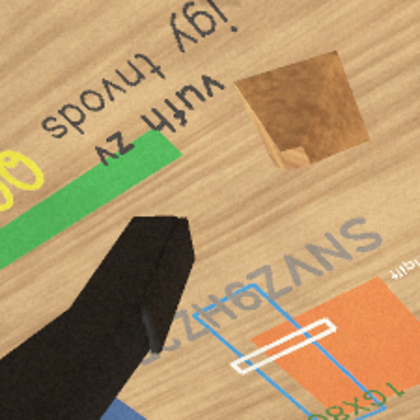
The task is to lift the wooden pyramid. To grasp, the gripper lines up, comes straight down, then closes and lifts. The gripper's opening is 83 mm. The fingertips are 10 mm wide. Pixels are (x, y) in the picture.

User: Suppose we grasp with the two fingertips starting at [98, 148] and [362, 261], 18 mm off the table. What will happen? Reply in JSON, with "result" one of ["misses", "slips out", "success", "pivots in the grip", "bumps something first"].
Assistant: {"result": "misses"}
